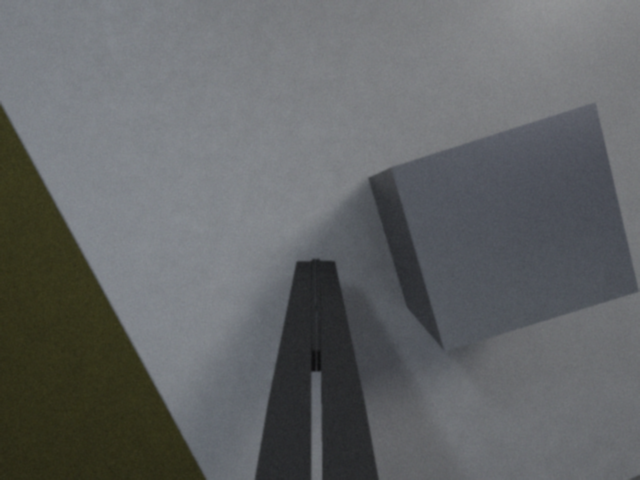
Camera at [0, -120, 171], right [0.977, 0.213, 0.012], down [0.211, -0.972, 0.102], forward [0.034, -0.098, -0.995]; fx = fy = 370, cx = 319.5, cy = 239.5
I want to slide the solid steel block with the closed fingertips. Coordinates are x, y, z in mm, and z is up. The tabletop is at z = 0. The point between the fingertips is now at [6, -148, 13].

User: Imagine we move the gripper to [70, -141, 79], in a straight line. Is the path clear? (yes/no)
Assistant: no

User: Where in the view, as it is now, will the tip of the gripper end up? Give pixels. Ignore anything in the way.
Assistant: [564, 339]

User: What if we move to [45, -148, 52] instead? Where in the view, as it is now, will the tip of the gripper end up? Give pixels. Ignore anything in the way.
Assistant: [430, 316]

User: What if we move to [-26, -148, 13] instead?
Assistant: [243, 255]
